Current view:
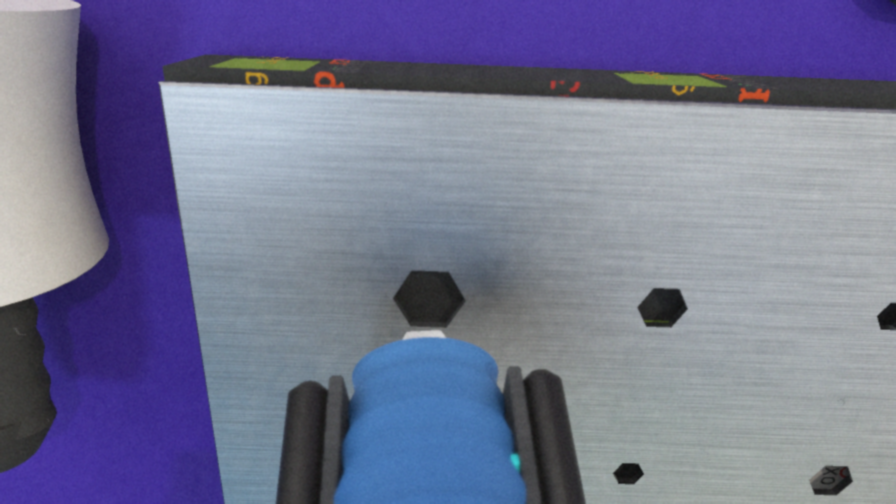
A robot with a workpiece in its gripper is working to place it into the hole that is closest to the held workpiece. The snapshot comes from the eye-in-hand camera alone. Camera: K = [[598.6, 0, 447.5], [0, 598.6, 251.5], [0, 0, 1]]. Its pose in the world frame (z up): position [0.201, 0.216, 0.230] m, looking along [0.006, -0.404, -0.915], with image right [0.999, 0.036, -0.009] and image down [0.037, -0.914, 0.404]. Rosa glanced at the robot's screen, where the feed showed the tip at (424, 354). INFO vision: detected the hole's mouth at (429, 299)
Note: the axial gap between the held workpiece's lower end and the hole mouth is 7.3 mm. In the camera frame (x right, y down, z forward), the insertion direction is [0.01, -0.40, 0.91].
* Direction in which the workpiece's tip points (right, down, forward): [-0.06, -0.41, 0.91]
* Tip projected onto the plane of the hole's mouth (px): (426, 329)
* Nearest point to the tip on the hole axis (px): (427, 323)

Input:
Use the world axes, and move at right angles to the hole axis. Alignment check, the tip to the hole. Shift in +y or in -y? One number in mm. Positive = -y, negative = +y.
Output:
-5.5

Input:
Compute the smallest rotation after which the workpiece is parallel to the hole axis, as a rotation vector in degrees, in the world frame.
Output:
[0, -4, 0]

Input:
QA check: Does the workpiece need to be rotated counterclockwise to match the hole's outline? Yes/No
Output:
No

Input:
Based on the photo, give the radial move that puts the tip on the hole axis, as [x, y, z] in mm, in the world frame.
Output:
[0.3, 5.5, 0.0]

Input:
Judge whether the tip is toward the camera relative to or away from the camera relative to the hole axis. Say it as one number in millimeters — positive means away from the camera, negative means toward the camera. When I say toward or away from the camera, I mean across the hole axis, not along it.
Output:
5.5

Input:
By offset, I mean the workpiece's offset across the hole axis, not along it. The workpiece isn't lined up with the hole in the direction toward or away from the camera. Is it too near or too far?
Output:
Too far

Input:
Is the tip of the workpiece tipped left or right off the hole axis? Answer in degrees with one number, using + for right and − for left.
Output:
-4

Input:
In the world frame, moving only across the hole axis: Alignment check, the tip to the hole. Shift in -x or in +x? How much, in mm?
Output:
+x, 0.3 mm
